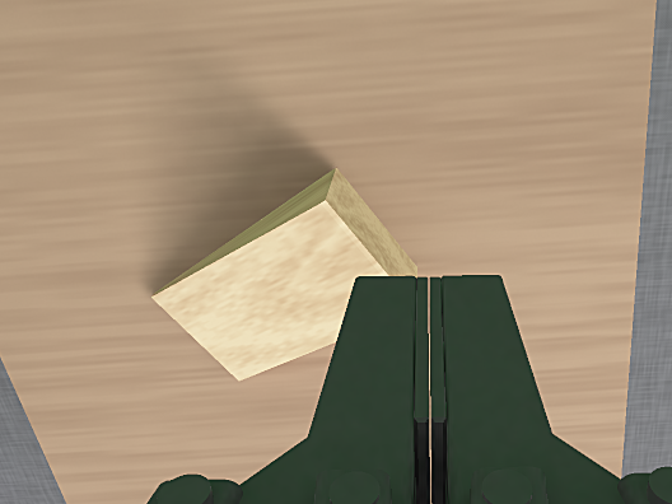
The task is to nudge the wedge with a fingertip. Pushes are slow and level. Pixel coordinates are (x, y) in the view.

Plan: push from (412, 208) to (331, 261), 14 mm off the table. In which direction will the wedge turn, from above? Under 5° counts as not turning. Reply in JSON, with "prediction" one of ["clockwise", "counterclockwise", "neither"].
{"prediction": "neither"}
